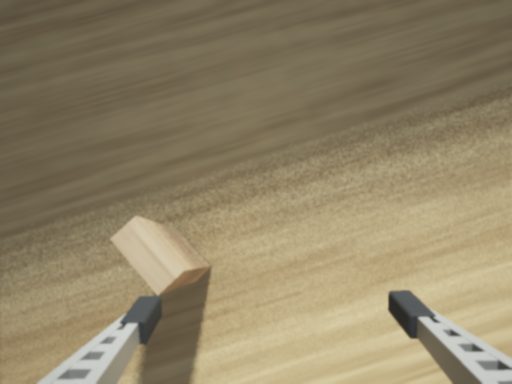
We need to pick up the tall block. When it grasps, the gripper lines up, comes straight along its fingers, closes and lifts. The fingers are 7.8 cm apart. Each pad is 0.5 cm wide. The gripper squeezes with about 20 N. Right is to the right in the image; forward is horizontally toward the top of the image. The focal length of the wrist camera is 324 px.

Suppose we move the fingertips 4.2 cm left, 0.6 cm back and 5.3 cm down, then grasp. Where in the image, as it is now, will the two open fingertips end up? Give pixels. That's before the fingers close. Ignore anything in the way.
[108, 303] and [263, 299]

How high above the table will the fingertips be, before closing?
1.6 cm

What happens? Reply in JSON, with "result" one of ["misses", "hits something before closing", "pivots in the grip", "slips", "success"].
{"result": "misses"}

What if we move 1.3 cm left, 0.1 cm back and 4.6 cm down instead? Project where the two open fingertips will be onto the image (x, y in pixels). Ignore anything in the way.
[163, 294] and [324, 290]

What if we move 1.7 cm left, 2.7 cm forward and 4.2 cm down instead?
[156, 235] and [315, 232]

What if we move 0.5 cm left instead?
[146, 305] and [372, 300]

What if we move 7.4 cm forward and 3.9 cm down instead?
[192, 142] and [345, 138]

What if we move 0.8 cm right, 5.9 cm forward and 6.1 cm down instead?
[214, 180] and [352, 176]
